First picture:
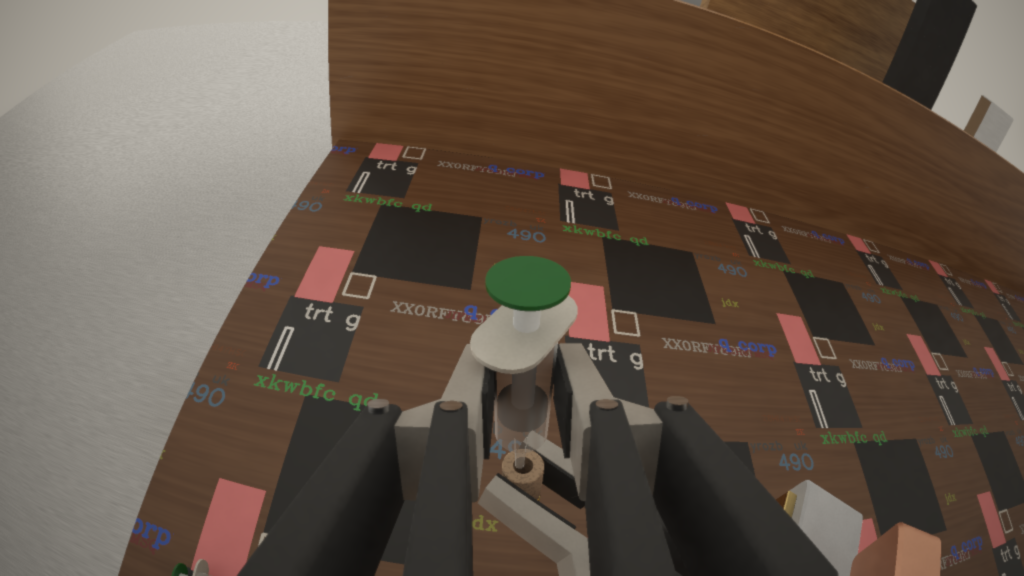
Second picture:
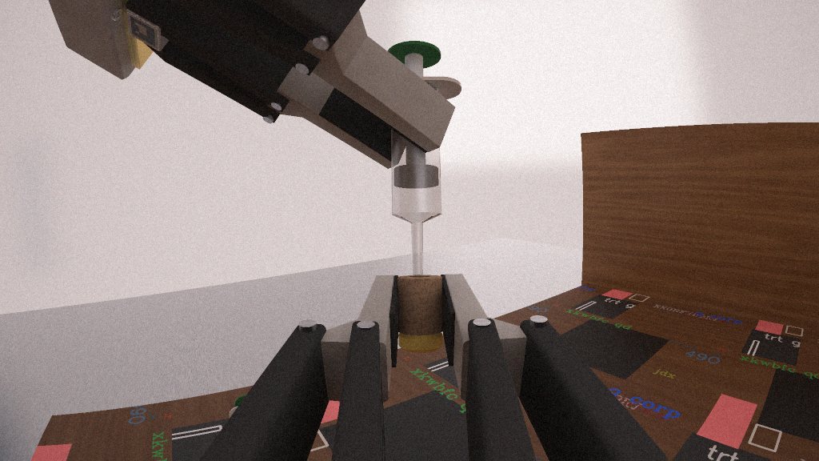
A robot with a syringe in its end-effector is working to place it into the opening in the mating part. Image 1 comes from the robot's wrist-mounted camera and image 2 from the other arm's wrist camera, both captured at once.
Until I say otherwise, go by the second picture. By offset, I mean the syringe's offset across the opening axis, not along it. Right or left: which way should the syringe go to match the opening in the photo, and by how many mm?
Right, 1 mm

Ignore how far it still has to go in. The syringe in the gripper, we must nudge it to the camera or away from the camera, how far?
To the camera, 1 mm.

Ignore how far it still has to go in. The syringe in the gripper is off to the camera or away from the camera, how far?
Away from the camera, 1 mm.
